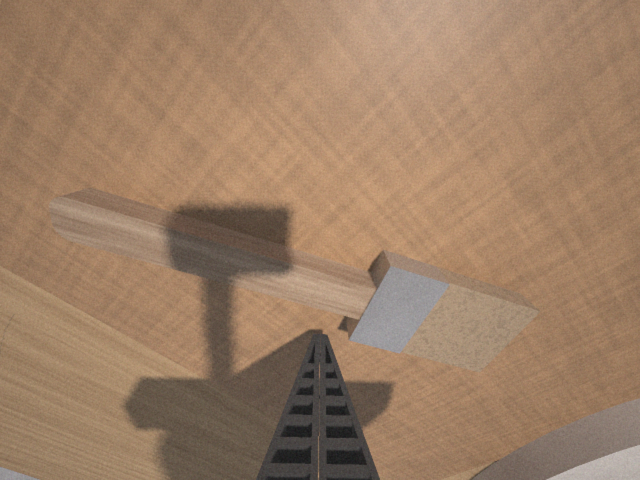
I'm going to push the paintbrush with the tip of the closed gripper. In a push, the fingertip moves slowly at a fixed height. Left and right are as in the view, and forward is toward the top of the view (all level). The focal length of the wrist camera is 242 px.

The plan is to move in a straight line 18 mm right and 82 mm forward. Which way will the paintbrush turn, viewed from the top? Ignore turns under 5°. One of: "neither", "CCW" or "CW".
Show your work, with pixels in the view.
The push goes from [320, 346] to [370, 185].
In the view, it goes mostly up.
The center of mass is at [351, 292].
The push's line passes left of the center of mass.
Pushing up, left of the center of mass, turns it clockwise.
Answer: CW

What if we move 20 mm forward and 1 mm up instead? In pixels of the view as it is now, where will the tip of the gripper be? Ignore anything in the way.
[320, 318]
